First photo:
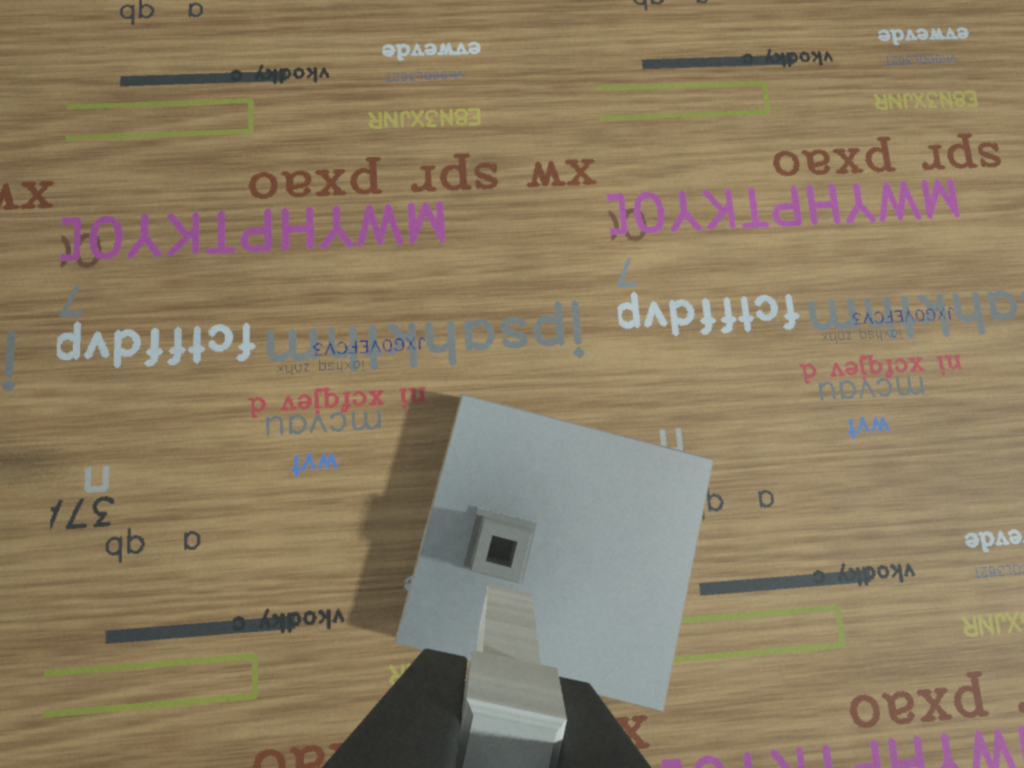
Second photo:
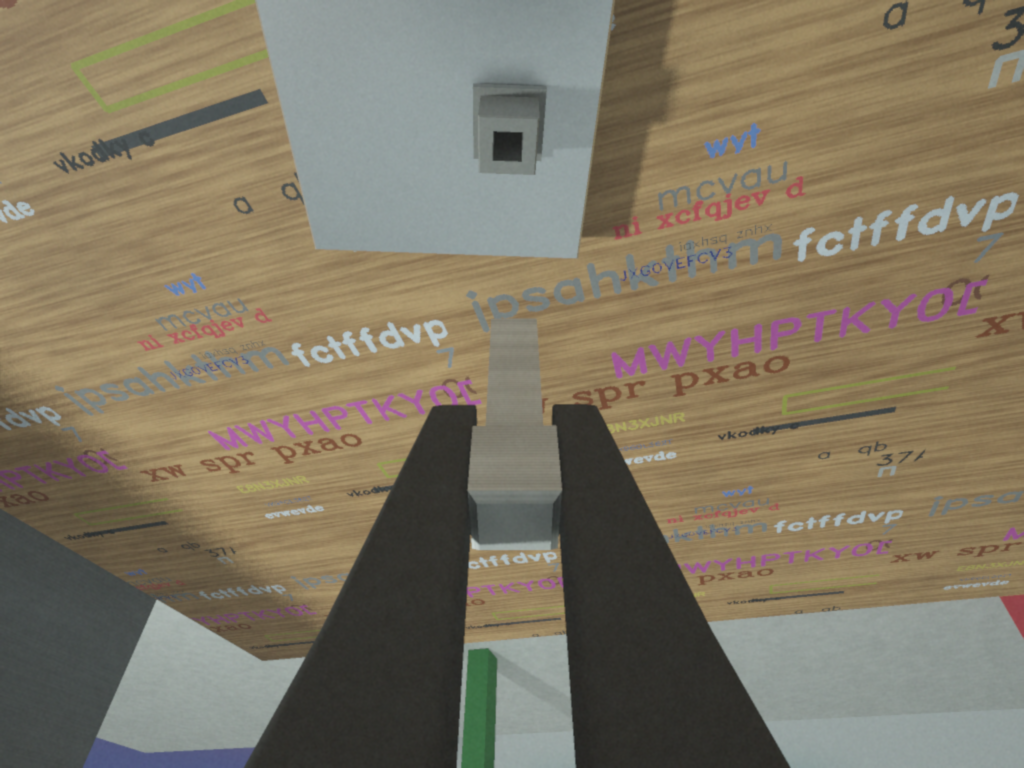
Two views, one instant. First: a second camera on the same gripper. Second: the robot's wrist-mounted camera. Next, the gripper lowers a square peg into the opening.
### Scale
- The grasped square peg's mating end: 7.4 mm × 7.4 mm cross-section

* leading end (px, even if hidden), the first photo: (505, 609)
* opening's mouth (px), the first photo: (501, 551)
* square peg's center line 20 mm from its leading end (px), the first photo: (505, 668)
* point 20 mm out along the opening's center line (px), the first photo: (504, 562)
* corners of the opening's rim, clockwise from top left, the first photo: (492, 535), (517, 541), (511, 567), (485, 561)
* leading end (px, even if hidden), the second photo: (514, 336)
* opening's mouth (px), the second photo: (507, 146)
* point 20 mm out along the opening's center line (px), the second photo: (506, 185)
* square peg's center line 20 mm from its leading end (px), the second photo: (514, 414)
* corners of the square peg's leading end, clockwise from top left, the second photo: (493, 319), (533, 319), (533, 352), (494, 352)
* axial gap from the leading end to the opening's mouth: 71 mm
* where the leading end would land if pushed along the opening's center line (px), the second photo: (516, 147)
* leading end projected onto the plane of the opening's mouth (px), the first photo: (494, 549)

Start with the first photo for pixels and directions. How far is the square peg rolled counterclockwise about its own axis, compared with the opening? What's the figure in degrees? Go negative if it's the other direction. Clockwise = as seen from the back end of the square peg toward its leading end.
+3

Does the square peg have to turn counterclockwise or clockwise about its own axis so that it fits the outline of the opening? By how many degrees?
3° clockwise

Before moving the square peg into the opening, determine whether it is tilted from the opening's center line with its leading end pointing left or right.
right

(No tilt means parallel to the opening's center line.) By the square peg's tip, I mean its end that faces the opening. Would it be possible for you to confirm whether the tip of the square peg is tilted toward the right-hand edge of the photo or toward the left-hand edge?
It is tilted toward the right-hand edge.

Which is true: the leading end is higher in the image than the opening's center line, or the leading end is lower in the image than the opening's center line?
higher

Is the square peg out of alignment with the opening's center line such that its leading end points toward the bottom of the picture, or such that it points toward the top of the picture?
up

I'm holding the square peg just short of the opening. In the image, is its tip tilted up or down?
Up

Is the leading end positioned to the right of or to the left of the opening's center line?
left

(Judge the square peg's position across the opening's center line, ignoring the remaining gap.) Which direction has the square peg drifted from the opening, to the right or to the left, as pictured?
It has drifted to the left.
